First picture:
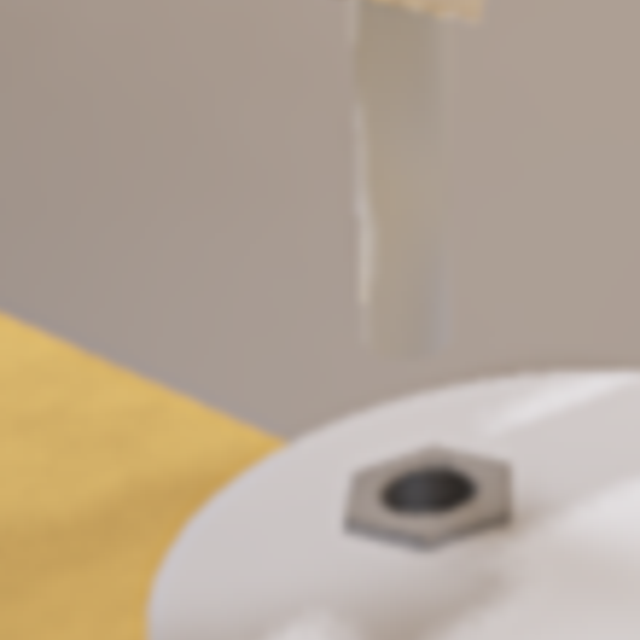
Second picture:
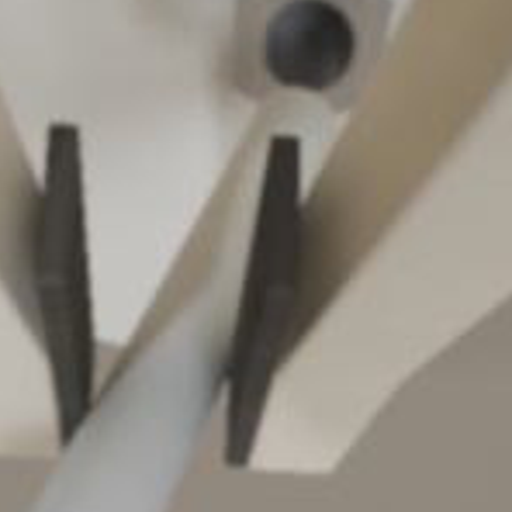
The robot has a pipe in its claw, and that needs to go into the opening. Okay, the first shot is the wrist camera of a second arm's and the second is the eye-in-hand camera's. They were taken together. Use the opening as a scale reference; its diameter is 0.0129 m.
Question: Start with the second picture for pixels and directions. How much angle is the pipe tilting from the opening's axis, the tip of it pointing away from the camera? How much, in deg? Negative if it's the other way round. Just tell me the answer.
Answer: 0.1

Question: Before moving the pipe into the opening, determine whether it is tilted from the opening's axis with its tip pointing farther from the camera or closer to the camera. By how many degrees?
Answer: farther, 0.1°

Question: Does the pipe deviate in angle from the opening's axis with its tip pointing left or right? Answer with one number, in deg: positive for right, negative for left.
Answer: 10.6

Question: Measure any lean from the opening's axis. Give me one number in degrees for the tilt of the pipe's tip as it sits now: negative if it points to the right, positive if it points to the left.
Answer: -10.6°
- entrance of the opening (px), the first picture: (428, 488)
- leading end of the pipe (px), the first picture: (407, 334)
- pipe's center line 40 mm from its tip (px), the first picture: (402, 49)
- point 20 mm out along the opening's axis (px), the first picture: (415, 351)
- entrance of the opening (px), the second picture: (308, 50)
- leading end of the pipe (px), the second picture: (295, 130)
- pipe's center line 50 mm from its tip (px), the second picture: (170, 374)
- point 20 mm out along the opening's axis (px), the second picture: (296, 126)
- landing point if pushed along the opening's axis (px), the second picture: (308, 44)
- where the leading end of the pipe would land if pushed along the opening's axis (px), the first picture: (422, 490)

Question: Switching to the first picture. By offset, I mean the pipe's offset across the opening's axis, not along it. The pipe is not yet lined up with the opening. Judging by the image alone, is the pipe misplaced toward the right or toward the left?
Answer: Toward the left
